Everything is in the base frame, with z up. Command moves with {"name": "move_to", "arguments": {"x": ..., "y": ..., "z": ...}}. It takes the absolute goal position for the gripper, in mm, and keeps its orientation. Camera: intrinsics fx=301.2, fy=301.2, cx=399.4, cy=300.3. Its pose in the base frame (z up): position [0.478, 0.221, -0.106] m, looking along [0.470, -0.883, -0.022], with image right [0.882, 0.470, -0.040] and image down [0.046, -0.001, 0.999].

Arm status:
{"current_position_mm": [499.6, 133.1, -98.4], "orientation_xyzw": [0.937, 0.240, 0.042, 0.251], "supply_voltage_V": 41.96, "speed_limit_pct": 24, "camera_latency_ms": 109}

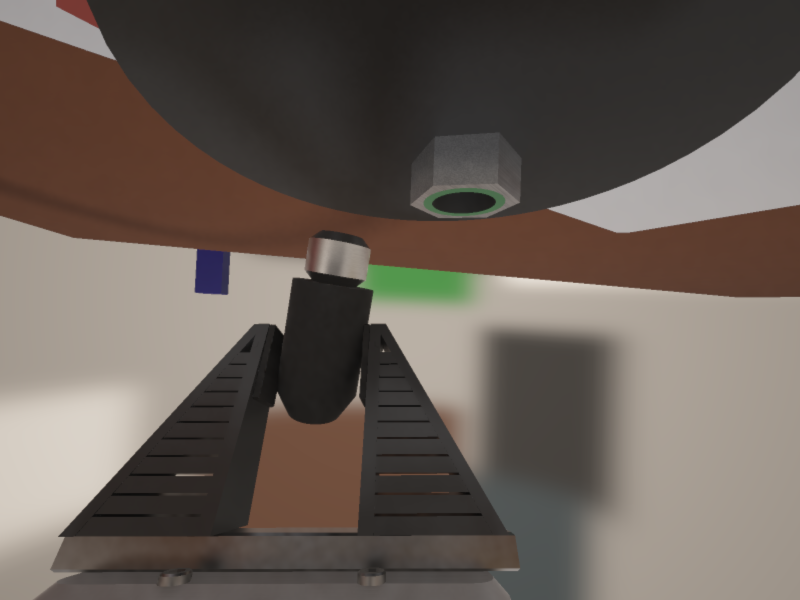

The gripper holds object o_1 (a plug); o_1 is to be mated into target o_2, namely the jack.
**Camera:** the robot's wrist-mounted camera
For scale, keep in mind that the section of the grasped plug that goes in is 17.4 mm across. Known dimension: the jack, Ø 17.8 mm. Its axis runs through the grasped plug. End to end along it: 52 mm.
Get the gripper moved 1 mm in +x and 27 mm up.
{"name": "move_to", "arguments": {"x": 500.6, "y": 133.1, "z": -71.4}}

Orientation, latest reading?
[0.937, 0.240, 0.042, 0.251]
